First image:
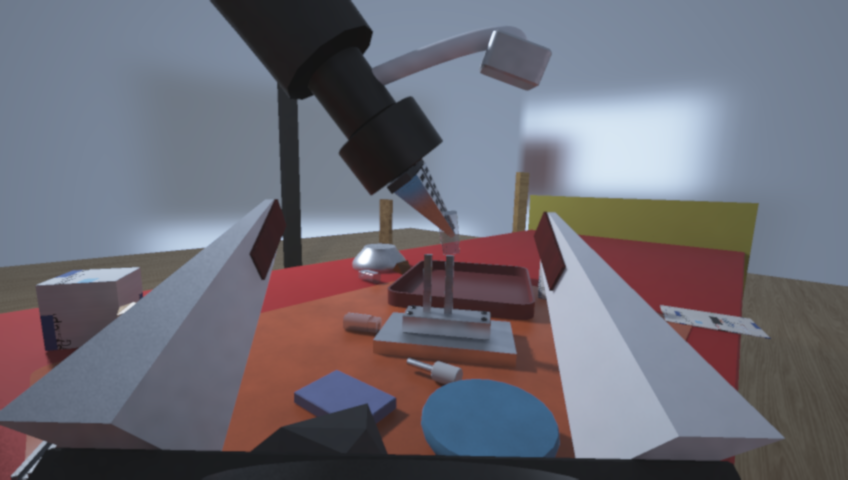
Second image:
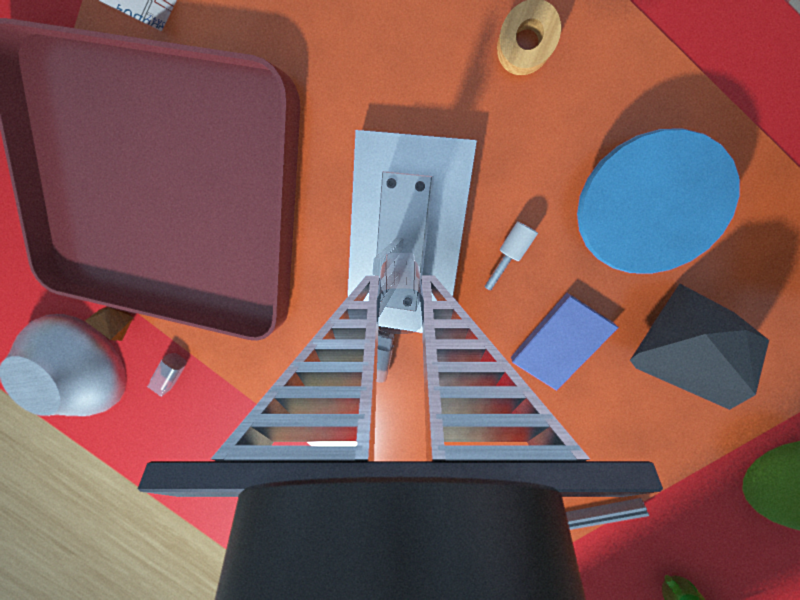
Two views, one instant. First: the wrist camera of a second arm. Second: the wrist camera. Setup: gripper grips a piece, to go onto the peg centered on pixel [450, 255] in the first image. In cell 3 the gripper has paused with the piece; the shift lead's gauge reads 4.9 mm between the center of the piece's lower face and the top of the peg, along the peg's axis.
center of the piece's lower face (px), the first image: [451, 252]
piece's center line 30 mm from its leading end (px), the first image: [447, 216]
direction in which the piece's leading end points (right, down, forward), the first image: [0.13, 0.95, 0.30]
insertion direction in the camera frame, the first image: [-0.02, 0.99, 0.15]
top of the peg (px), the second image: [377, 267]
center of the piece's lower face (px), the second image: [400, 269]
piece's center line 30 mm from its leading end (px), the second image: [400, 306]
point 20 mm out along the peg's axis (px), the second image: [364, 281]
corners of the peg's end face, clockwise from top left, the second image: [373, 258], [383, 259], [382, 276], [372, 274]
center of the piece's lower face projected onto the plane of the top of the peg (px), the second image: [402, 266]
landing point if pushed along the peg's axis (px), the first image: [451, 257]
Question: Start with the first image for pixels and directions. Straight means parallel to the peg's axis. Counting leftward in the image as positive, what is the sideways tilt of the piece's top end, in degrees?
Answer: 7.8°
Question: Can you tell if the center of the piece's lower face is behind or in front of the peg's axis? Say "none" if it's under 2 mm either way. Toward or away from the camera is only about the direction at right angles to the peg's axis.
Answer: in front
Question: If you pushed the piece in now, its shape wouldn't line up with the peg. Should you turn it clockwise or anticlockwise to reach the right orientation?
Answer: Turn it clockwise.
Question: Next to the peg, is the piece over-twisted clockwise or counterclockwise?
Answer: counterclockwise
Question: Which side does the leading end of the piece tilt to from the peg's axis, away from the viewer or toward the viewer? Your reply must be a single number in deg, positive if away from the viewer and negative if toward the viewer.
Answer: +9.5
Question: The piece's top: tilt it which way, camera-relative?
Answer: Away from the camera.
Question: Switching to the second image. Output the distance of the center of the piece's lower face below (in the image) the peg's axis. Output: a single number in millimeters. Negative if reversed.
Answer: -0.8
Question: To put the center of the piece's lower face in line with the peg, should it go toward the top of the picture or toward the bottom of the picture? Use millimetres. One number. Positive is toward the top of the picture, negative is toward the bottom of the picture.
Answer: -0.8
